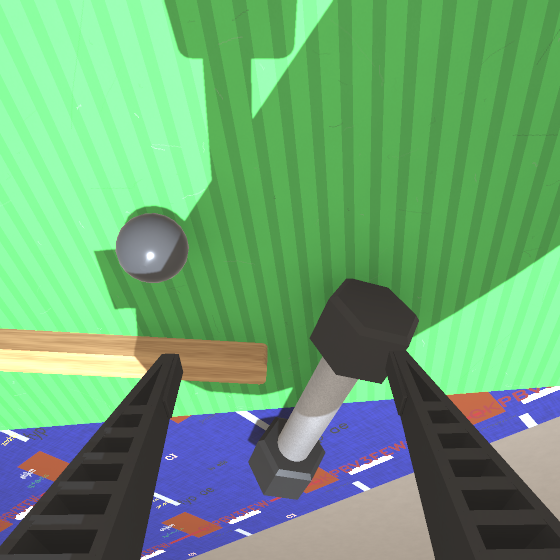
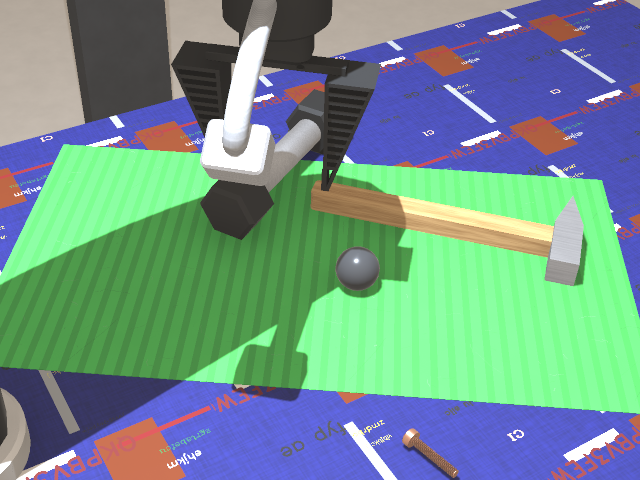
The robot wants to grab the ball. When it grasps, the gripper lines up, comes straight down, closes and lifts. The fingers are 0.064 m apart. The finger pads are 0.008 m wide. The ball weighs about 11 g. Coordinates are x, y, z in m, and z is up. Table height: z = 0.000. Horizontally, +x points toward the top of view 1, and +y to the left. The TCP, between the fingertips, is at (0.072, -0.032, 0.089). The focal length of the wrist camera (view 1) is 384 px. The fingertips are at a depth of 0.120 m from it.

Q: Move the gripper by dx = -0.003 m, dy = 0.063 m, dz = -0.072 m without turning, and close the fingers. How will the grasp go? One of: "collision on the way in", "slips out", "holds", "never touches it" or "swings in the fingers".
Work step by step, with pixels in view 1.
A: Open fingertips: (77, 249) and (215, 246)
Their height above the table: 0.018 m
Way in: clear.
The fingers overlap it by 0.015 m from their tips.
Width at the pads: 0.031 m
Once gripped, the pads press on it about 10° from head-on.
Weight: about 11 g
Center of mass: (153, 248), 0.001 m horizontally from the middle of where it's gripped
The pads can hold that.
Answer: holds
